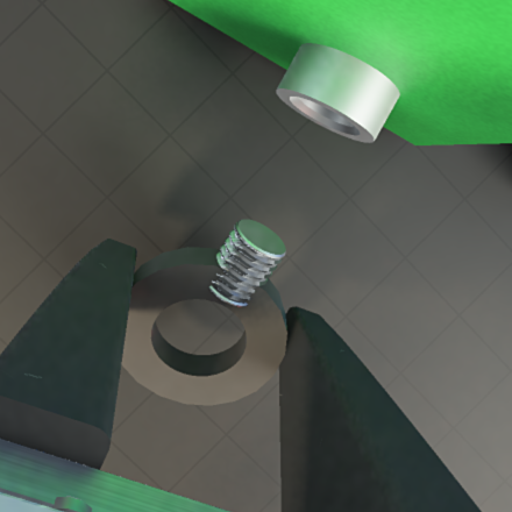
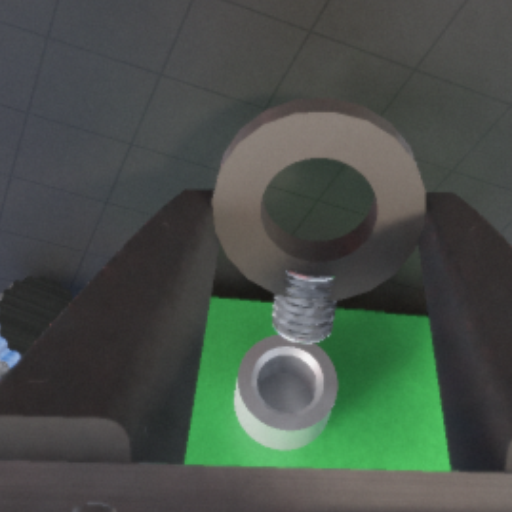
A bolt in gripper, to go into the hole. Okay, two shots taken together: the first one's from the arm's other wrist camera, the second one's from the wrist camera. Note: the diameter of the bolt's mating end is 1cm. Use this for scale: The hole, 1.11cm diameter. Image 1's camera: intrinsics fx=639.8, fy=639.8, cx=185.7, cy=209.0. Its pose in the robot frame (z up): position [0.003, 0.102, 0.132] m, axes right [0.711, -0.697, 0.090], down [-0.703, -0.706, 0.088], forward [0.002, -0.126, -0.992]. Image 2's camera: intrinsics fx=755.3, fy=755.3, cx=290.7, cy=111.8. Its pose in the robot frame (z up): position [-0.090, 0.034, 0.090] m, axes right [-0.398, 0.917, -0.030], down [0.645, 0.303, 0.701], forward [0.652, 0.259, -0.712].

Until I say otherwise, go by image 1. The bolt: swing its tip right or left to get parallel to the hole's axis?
Left

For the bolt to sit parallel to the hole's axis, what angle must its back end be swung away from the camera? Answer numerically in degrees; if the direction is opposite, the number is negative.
-23

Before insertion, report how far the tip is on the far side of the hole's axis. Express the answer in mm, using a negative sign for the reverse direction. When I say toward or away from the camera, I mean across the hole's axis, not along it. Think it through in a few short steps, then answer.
Image 1: tip at (262, 236), hole at (324, 116)
Image 2: tip at (302, 324), hole at (287, 380)
Let g be the gap along the axis, d the offset away from image 1's camera, and s the offset to the right in image 1
s ≈ 0.7 mm
In image 1 it looks 22.0 mm out along the axis: 0.98 g + 0.19 d = 22.0
In image 2 it looks 8.6 mm out along the axis: 0.45 g + 0.81 d - 0.39 s = 8.6
Solving: g = 22.8 mm, d = -1.7 mm
Answer: -1.7

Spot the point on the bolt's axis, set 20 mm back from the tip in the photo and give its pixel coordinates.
(205, 320)

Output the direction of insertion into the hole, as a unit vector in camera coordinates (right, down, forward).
[0.48, -0.88, -0.03]

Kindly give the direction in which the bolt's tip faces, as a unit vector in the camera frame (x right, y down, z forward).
[0.46, -0.77, -0.43]

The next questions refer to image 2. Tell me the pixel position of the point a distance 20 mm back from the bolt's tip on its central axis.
(316, 213)

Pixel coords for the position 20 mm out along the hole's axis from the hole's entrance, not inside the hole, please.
(302, 324)

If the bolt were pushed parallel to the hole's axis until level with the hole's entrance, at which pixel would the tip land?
(285, 389)

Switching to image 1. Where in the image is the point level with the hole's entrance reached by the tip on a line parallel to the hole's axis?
(329, 116)
